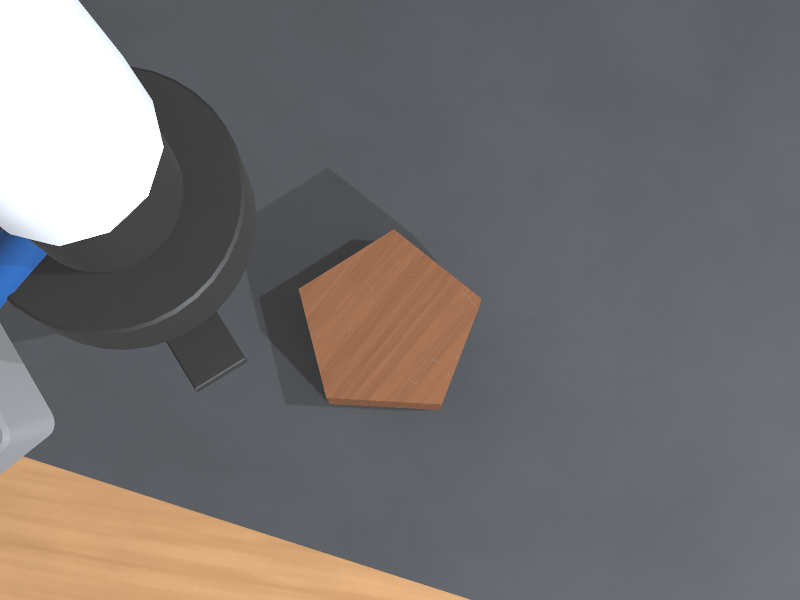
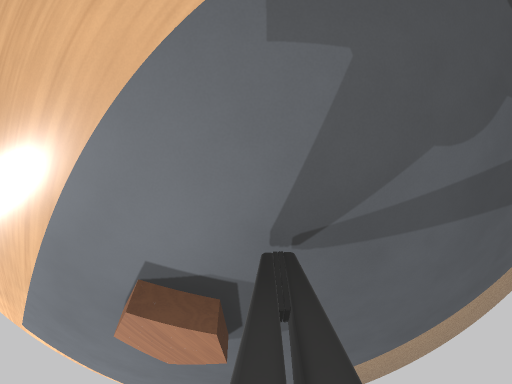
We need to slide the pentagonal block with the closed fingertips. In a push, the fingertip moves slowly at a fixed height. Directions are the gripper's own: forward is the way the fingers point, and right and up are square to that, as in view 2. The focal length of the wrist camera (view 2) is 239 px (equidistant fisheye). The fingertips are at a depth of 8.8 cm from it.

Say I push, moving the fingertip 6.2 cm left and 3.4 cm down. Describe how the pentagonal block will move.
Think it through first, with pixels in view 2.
The push goes from [277, 258] to [149, 300].
In view 2, it goes mostly left.
The center of mass is at [172, 331]. Projected to the push's height, it's at [173, 324].
The push's line passes above the center of mass.
Pushing left, above the center of mass, turns it counterclockwise.
Answer: It slides, and turns counterclockwise by about 25° (seen from above).

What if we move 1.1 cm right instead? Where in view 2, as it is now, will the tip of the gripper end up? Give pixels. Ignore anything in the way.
[306, 257]

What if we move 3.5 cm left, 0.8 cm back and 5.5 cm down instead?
[205, 338]
